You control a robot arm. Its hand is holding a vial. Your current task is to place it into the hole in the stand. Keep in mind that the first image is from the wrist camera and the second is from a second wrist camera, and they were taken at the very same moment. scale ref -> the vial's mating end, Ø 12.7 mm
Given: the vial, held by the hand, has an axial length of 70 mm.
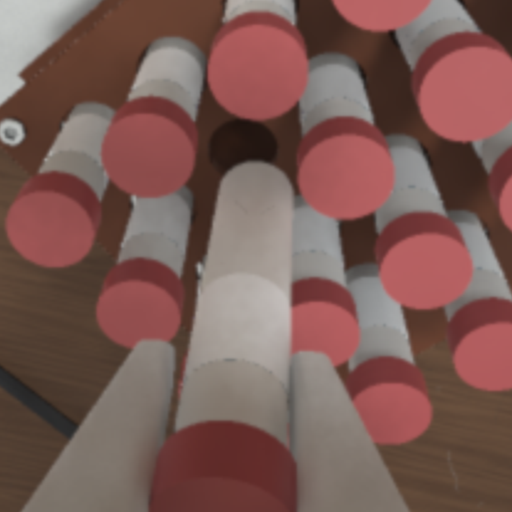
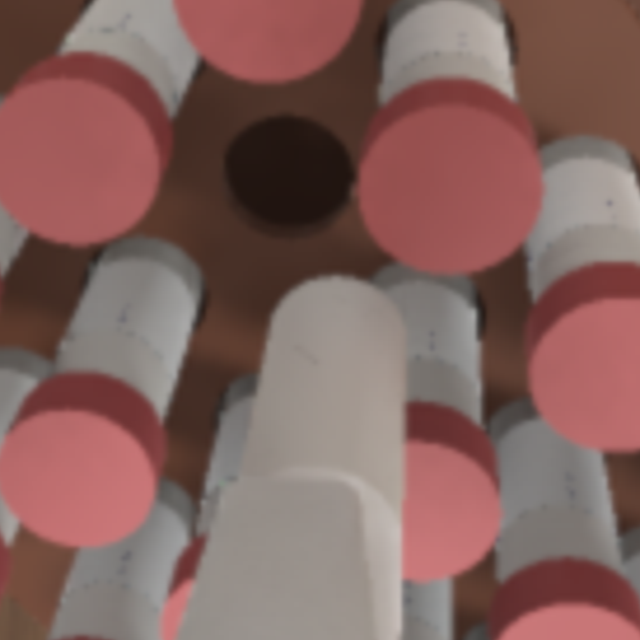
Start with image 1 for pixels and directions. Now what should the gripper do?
Move the vial 2.9 mm to the left and 7.3 mm away from the viewer. Then guide it straight in.
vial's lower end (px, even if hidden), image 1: (256, 191)
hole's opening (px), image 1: (242, 150)
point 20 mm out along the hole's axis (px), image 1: (239, 196)
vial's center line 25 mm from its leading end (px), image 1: (247, 272)
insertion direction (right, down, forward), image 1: [0.09, -0.46, 0.89]
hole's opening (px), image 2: (287, 178)
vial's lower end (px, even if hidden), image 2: (338, 334)
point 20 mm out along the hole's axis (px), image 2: (270, 253)
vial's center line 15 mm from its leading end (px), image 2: (329, 411)
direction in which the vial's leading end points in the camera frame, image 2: [0.12, -0.39, 0.91]
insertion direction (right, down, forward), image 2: [0.13, -0.42, 0.90]
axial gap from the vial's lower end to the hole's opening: 31.3 mm
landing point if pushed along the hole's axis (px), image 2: (353, 203)
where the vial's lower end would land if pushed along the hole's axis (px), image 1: (258, 119)
